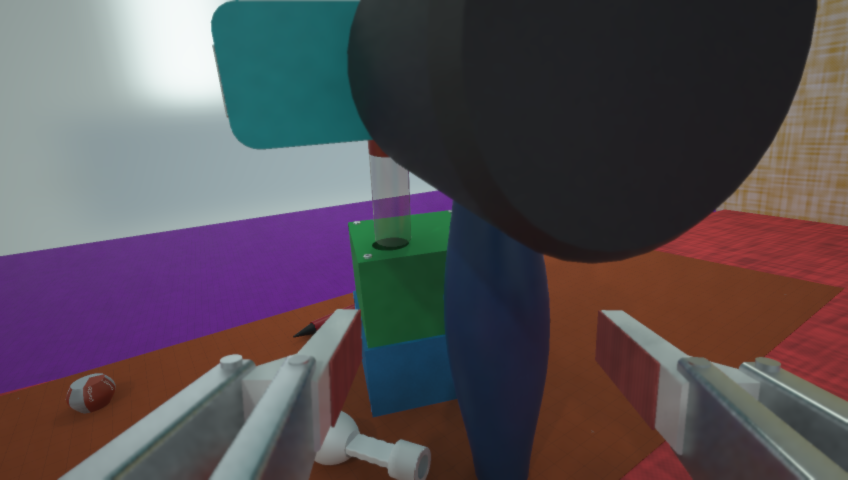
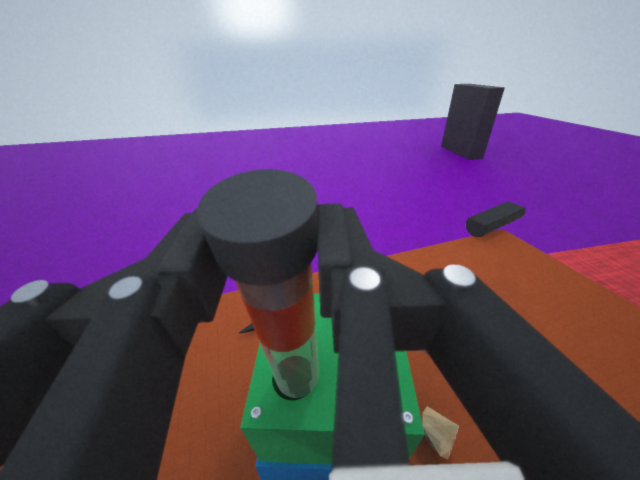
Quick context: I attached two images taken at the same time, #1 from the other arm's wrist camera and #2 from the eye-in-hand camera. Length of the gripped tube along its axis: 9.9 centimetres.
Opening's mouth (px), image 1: (390, 243)
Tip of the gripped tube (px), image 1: (393, 239)
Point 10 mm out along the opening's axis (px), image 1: (389, 226)
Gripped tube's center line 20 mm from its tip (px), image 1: (391, 205)
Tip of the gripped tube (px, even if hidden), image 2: (297, 374)
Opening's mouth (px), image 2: (294, 376)
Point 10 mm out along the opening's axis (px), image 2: (292, 366)
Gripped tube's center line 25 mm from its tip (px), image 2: (292, 351)
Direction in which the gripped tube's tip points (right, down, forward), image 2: [0.02, 0.70, 0.71]
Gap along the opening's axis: 2 mm
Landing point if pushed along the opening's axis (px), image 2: (297, 376)
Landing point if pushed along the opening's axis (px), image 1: (393, 243)

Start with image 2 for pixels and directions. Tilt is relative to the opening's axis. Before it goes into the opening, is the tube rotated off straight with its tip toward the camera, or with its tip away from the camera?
It's rotated with its tip away from the camera.

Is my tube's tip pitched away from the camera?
Yes.

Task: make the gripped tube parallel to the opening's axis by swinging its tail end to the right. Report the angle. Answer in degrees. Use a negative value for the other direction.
+1

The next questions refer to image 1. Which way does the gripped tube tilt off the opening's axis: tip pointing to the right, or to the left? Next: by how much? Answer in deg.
1° left
